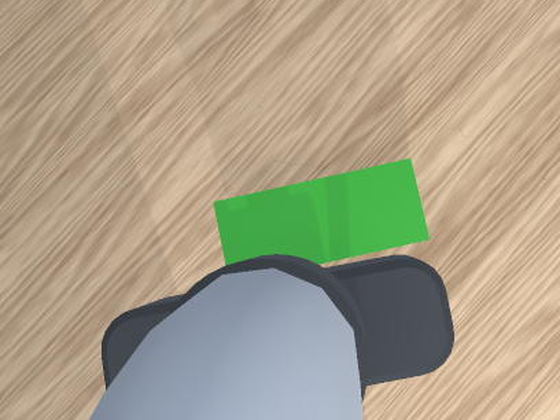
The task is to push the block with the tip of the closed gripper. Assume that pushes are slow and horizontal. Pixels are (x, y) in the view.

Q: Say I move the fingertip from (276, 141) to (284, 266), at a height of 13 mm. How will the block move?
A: It slides, and turns counterclockwise by about 30° (seen from above).
